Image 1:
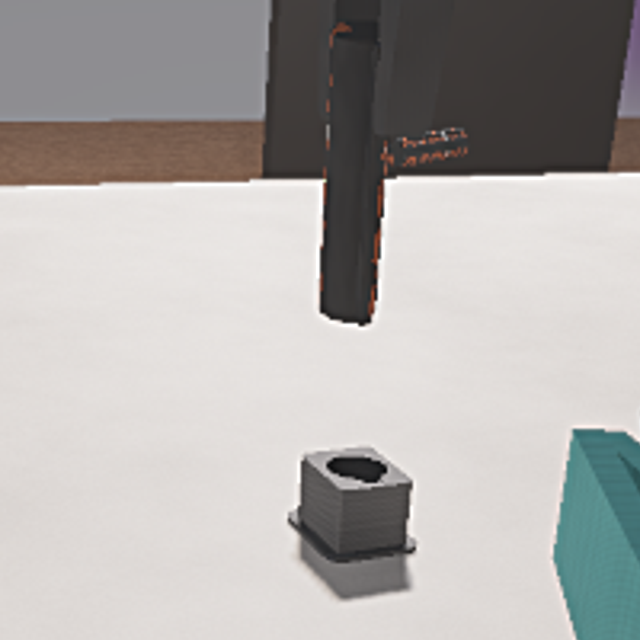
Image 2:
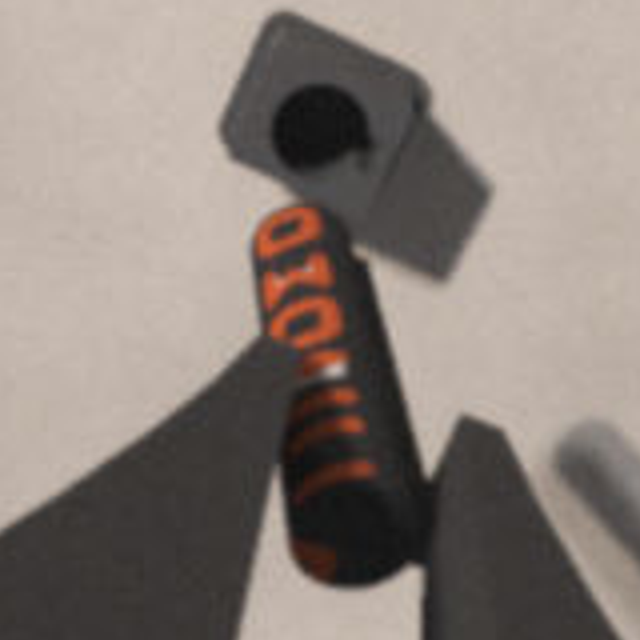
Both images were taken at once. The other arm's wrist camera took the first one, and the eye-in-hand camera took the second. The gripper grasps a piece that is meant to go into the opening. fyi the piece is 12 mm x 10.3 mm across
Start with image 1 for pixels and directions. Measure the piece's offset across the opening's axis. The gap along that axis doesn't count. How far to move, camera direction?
3 mm away from the camera.

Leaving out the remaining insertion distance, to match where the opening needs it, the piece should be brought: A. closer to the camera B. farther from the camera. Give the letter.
B

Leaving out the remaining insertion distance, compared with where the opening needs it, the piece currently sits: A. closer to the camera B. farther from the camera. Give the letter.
A

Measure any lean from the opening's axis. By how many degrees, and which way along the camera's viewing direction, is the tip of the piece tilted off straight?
12° away from the camera

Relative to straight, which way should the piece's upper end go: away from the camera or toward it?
Its upper end should go away from the camera.

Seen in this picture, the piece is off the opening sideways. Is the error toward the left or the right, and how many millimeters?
Toward the left, 4 mm

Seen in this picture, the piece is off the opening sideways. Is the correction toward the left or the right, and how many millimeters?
Toward the right, 4 mm
